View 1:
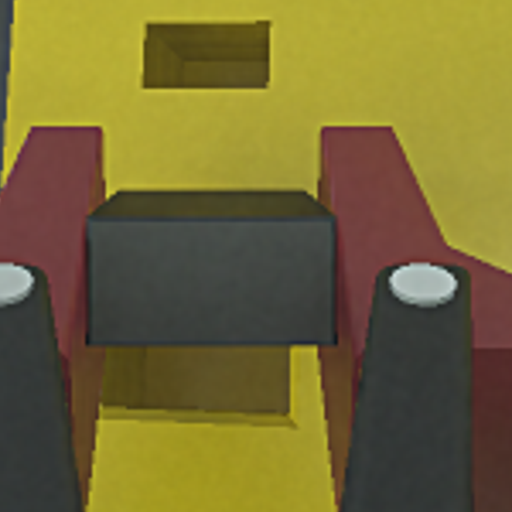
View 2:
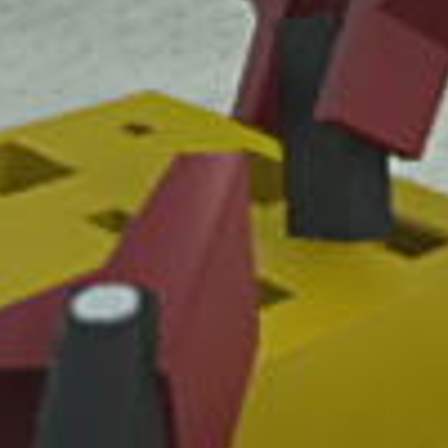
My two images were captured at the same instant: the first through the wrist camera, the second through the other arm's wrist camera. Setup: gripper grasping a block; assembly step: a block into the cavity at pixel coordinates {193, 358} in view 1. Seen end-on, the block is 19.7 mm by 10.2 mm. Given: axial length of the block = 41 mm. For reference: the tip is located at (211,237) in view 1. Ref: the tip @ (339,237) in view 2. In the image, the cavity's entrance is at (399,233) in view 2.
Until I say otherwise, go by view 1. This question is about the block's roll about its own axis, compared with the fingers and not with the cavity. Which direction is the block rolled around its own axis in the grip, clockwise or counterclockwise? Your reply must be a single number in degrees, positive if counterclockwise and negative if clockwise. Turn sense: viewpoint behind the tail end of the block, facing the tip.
0
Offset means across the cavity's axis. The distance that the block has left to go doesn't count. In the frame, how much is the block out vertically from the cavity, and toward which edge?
13 mm, toward the top edge
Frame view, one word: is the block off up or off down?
up
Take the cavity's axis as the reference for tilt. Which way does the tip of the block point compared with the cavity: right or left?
Left
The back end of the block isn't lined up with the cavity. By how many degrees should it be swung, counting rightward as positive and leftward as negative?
-11°
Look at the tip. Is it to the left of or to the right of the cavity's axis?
right
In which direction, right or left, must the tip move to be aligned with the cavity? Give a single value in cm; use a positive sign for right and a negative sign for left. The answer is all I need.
-0.3
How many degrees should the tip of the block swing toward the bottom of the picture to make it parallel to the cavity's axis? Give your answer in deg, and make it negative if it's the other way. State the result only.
11
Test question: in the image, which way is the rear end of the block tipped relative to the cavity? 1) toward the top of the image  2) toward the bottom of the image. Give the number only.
2
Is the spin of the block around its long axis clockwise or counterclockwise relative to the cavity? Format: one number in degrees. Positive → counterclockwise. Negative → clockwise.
1
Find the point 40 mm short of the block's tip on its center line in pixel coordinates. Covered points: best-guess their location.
(211,280)
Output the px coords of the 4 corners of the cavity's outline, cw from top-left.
(103,303), (290,309), (287,416), (97,407)
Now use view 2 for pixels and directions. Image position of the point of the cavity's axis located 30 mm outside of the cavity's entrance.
(388,84)
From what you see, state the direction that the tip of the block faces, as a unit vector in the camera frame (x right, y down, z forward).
[0.06, 1.00, 0.03]
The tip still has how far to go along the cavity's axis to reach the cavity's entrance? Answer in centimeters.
0.3 cm
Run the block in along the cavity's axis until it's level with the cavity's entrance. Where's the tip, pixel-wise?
(340,251)
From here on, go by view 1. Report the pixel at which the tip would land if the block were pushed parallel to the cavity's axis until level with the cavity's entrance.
(216,240)
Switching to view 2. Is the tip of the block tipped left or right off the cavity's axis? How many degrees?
left, 1°
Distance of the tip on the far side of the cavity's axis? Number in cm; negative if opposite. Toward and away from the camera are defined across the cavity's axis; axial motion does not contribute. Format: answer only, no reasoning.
-0.6
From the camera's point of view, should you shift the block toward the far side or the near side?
The far side
